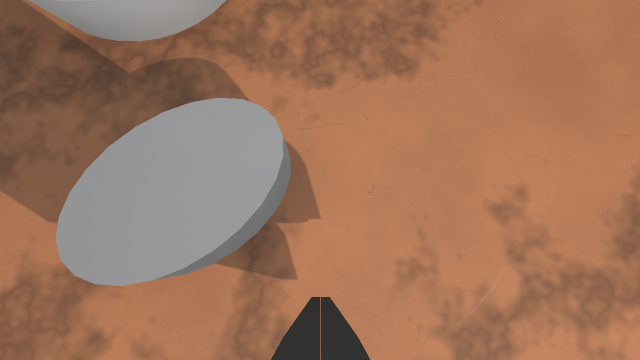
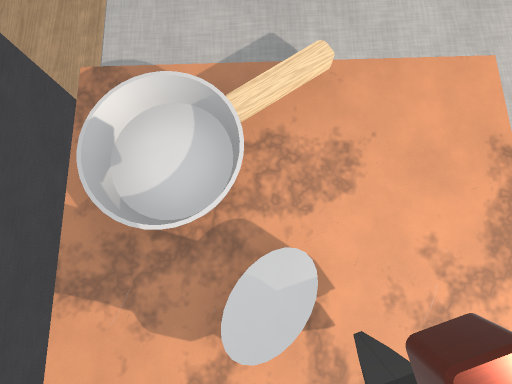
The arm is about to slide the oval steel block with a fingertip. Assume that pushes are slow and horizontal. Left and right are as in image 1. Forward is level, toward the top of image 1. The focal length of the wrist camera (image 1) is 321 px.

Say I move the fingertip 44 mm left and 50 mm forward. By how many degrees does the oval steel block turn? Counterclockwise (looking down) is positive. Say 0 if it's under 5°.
18

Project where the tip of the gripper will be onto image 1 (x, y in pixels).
(213, 183)

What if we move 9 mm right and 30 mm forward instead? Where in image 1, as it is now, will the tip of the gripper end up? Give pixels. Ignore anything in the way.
(342, 232)

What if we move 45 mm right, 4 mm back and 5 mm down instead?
(434, 319)
